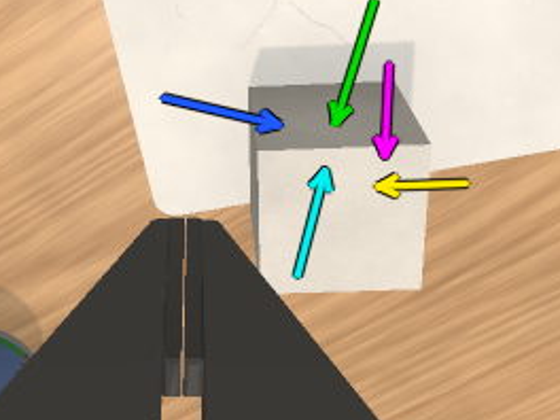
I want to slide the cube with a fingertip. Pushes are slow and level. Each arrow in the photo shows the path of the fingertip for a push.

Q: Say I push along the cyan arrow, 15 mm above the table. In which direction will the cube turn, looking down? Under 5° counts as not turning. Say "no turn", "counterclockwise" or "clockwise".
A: no turn
